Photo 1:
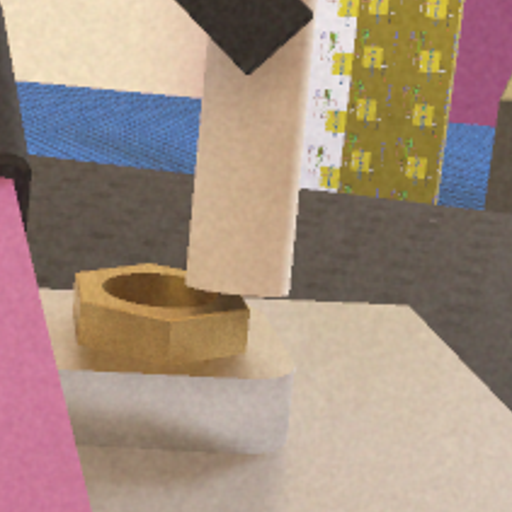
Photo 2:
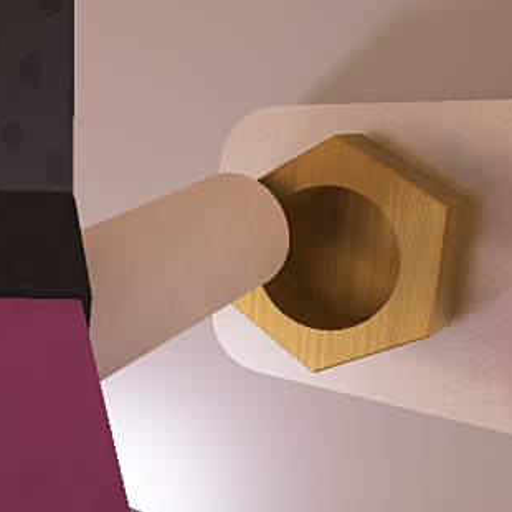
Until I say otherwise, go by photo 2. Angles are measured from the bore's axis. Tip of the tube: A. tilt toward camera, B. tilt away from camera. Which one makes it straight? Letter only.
B
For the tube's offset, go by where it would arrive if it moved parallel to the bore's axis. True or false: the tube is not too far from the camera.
False
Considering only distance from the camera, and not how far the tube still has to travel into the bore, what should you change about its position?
Move it closer to the camera
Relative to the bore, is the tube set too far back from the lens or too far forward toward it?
Too far back from the lens, 14.8 mm.
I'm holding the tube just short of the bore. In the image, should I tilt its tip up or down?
Down
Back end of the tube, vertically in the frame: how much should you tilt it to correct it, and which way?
9°, up
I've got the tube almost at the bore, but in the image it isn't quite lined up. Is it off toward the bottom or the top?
top
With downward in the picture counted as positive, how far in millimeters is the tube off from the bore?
-9.0 mm
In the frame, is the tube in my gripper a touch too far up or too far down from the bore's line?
up
